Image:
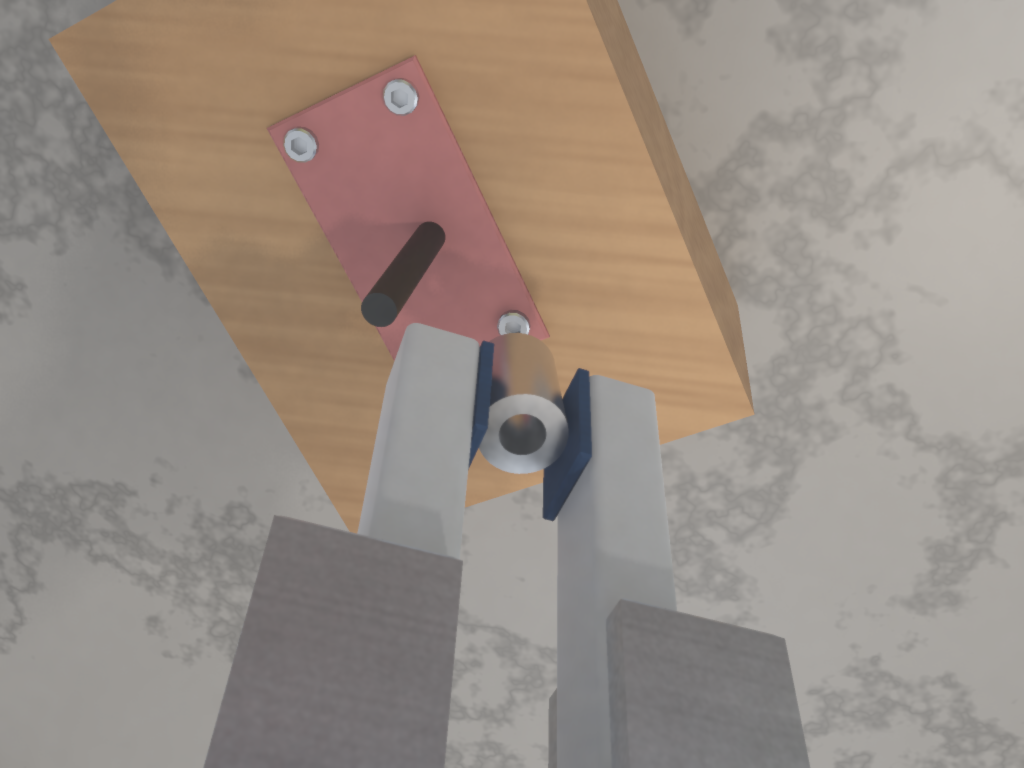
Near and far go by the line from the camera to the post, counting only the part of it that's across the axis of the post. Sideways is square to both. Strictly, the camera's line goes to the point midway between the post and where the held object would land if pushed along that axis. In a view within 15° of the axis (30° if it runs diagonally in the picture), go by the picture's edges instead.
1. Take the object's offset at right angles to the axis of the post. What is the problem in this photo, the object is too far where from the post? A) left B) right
B
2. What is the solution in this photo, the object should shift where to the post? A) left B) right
A
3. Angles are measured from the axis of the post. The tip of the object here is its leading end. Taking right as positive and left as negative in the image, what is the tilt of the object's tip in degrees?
-11°
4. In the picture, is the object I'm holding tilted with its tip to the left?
Yes
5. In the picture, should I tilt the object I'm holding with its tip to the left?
No
